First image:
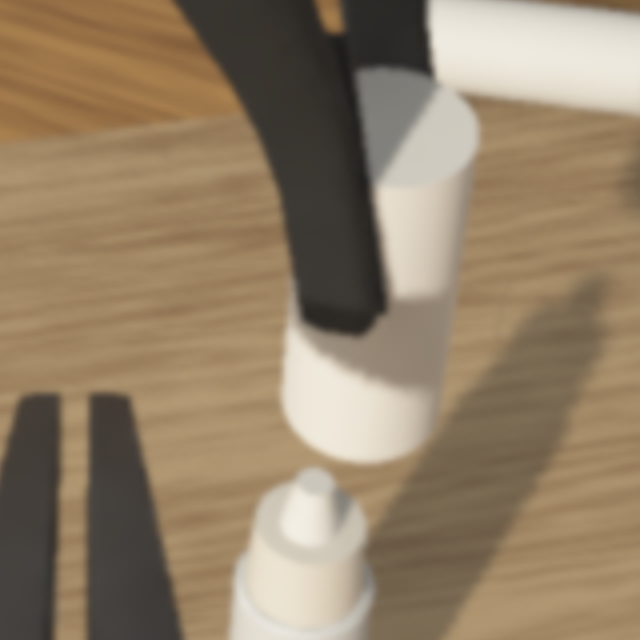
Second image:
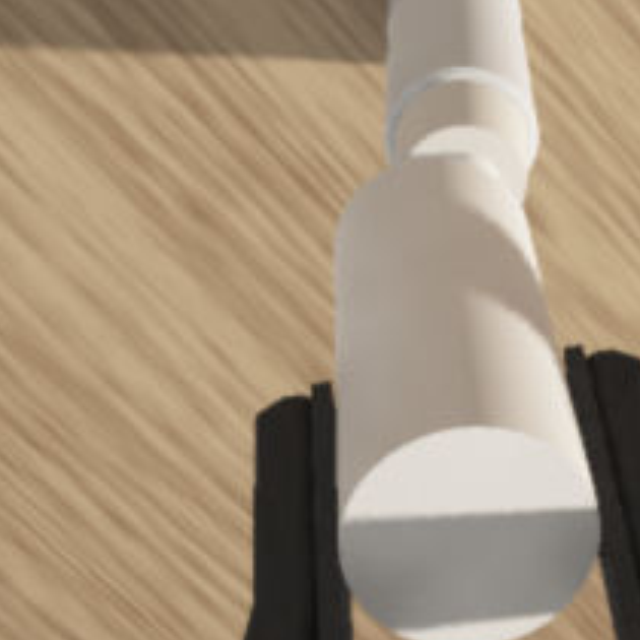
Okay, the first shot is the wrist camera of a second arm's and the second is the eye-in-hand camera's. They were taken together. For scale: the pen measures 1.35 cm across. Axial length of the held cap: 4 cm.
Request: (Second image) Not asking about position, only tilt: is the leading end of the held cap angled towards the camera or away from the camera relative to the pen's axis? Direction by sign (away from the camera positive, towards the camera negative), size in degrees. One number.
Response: 0
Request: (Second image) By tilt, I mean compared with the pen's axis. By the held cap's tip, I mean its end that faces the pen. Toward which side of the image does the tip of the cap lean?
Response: Left
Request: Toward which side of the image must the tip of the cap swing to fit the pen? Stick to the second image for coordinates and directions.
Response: Right
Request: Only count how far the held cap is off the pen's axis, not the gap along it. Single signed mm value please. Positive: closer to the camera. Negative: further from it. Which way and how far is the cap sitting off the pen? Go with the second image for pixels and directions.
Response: 3.1
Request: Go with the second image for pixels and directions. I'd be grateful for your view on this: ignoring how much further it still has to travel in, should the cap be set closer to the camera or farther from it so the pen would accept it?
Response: farther
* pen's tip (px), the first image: (314, 482)
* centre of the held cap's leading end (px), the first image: (360, 401)
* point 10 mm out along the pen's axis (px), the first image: (321, 419)
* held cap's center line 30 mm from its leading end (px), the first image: (382, 200)
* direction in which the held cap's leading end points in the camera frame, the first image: [0.01, 0.76, 0.65]
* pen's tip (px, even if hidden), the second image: (465, 215)
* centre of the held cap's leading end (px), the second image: (431, 244)
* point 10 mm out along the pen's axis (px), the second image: (469, 268)
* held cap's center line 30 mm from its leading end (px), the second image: (458, 450)
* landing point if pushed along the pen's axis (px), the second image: (430, 186)
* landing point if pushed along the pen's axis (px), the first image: (352, 472)
